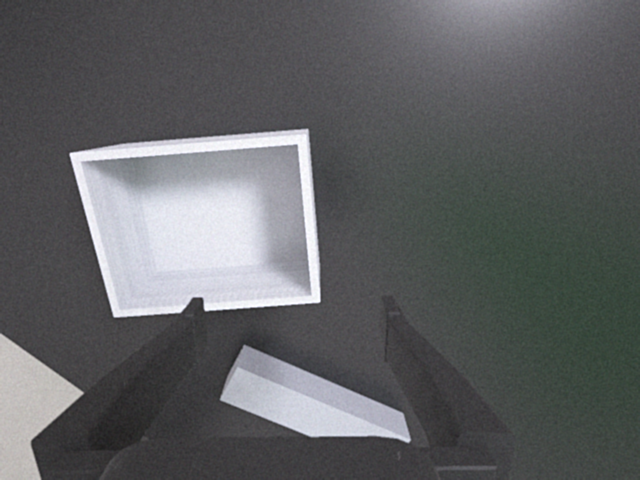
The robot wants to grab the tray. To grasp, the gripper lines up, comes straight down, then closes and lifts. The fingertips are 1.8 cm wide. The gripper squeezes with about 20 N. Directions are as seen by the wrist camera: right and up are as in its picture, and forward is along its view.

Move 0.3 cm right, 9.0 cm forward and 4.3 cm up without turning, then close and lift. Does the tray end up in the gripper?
Yes.

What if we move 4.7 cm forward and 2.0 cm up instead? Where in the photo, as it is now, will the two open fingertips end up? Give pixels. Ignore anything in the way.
[232, 263] and [366, 262]

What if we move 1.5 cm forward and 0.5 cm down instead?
[215, 324] and [374, 323]
